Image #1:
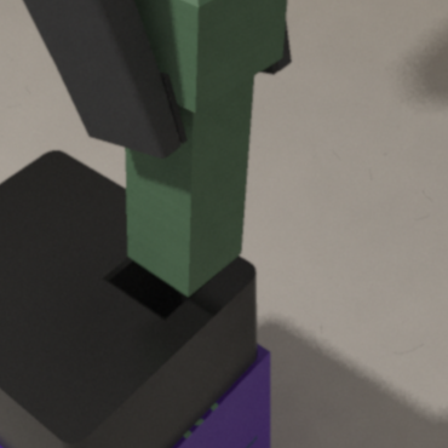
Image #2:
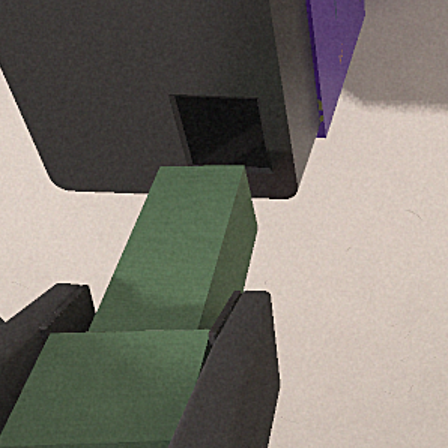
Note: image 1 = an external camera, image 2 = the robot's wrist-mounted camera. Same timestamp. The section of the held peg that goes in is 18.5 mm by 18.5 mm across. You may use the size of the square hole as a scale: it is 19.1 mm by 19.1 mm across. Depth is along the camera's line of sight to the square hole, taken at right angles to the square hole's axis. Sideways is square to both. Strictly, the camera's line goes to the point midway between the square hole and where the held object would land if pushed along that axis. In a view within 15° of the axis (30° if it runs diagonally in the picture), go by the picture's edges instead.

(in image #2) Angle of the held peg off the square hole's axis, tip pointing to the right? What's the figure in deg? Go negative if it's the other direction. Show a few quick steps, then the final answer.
Tip at (211, 197)
50 mm back along its center line: (156, 365)
If it were straight, that would be at (131, 360)
The difference has a component of 25.2 px to the right
At about 5.85 px/mm, that's 25.2 / 5.85 = 4.3 mm
Its back end leans asin(4.3 / 50) = 5° that way, so its tip points to the left
Final answer: -5
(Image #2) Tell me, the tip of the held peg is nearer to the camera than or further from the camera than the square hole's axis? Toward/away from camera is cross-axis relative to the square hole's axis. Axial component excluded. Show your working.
Image #2: tip at (211, 197), square hole at (222, 135)
Image #1: tip at (185, 255), square hole at (163, 273)
Let g be the gap along the axis, d the offset away from image #2's camera, and s the offset to the right in image #2
s ≈ 4.1 mm
In image #2 it looks 14.1 mm out along the axis: 0.6 g + 0.8 d - 0.02 s = 14.1
In image #1 it looks 3.3 mm out along the axis: 0.67 g - 0.73 d + 0.13 s = 3.3
Solving: g = 12.9 mm, d = 8.1 mm
Final answer: further
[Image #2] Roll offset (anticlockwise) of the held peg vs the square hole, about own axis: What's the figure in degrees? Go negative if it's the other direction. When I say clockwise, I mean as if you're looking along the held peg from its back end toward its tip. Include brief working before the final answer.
Across its tip, its midline runs from (171, 197) to (251, 196)
Matched to the square hole, that would run from (171, 197) to (251, 196)
So it's rolled about 0°
Final answer: 0
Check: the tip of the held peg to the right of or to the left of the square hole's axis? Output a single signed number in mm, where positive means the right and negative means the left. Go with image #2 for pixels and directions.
4.1
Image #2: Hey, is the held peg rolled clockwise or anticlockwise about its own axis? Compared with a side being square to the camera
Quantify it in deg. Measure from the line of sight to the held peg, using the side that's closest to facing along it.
25 deg anticlockwise
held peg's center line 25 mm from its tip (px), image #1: (186, 171)
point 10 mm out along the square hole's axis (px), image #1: (159, 244)
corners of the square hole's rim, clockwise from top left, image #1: (108, 277), (161, 234), (217, 268), (165, 316)
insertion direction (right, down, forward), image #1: [0.05, 0.78, 0.62]
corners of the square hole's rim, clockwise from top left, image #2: (173, 98), (255, 101), (268, 170), (192, 167)
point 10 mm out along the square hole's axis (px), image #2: (210, 158)
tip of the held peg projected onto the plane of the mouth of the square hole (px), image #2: (226, 166)
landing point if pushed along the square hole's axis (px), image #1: (188, 293)
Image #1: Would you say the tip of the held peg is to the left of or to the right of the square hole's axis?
right
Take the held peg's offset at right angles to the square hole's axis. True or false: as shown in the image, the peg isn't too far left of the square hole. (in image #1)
True
